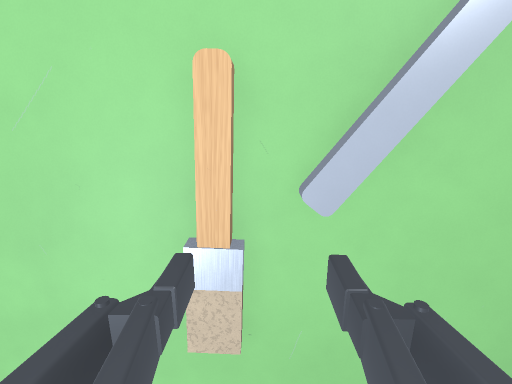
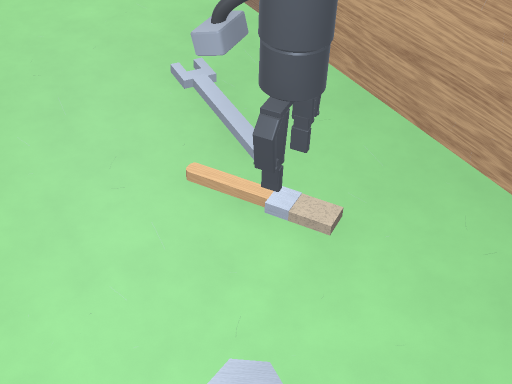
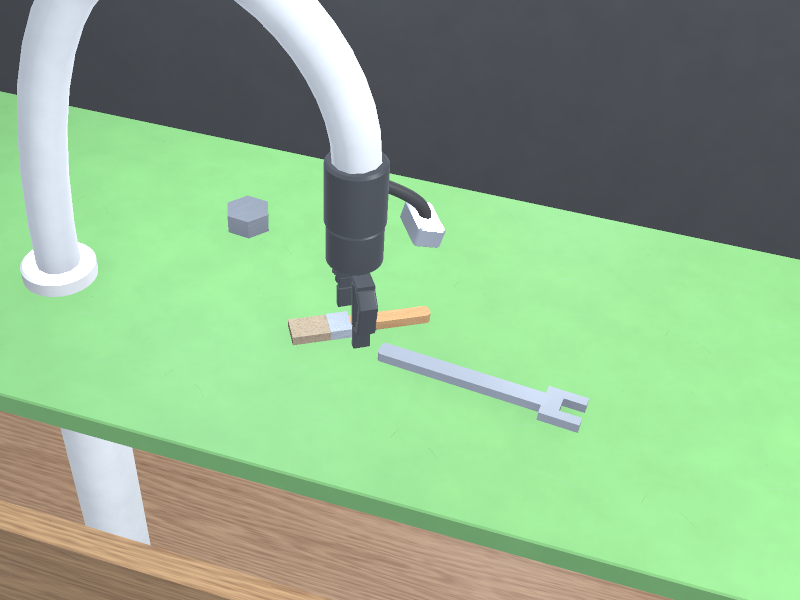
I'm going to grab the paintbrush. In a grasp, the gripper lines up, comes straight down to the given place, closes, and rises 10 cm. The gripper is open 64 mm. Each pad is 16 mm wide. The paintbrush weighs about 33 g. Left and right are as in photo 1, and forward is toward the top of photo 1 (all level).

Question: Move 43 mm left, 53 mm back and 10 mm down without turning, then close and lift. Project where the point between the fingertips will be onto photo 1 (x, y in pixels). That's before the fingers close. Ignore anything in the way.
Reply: (185, 343)

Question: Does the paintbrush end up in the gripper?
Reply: No.
